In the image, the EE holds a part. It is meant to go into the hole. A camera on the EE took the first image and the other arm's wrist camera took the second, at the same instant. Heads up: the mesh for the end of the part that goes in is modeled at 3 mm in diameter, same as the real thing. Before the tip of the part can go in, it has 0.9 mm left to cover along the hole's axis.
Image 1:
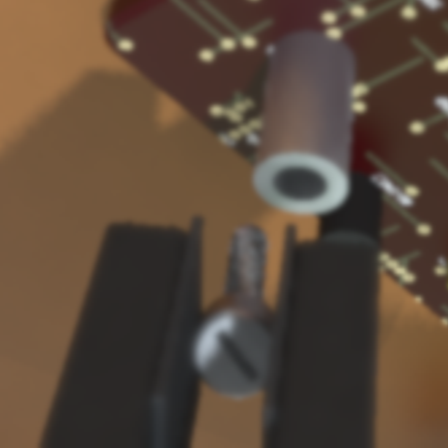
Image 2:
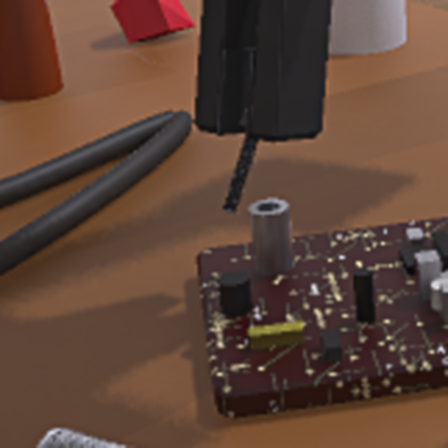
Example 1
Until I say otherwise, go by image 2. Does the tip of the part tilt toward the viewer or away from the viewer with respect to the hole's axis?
Toward
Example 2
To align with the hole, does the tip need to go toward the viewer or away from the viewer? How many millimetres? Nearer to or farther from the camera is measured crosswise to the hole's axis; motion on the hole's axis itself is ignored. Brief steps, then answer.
Image 2: tip at (229, 212), hole at (268, 206)
Image 1: tip at (249, 242), hole at (300, 183)
Let g be the gap along the axis, d the offset away from image 2's camera, and s the offset to the right in image 2
s ≈ -7.1 mm
In image 2 it looks -0.2 mm out along the axis: 0.93 g + 0.38 d + 0.01 s = -0.2
In image 1 it looks 4.7 mm out along the axis: 0.81 g - 0.44 d - 0.39 s = 4.7
Solving: g = 0.9 mm, d = -2.7 mm
Answer: Away, 2.7 mm
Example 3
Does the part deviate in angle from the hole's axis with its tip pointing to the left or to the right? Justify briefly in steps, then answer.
Tip at (229, 212)
10 mm back along its center line: (245, 158)
If it were straight, that would be at (223, 159)
The difference has a component of 22.4 px to the right
At about 5.65 px/mm, that's 22.4 / 5.65 = 4.0 mm
Its rear end leans asin(4.0 / 10) = 24° that way, so its tip points to the left
Answer: Left
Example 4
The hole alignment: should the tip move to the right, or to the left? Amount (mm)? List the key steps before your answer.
Tip at (229, 212), hole at (268, 206)
Gap along the axis ≈ 0.9 mm
Pushed straight in, it lands at (229, 217)
Its miss has a component of 39.7 px to the left
Scale that way ≈ 5.58 px/mm
Offset = 39.7 / 5.58 = 7.1 mm
Answer: Right, 7.1 mm
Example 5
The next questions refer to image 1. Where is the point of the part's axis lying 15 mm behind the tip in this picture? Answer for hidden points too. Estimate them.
(239, 330)
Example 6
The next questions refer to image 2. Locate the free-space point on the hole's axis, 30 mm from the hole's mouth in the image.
(252, 46)
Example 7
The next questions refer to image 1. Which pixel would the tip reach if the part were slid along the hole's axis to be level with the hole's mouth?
(251, 231)
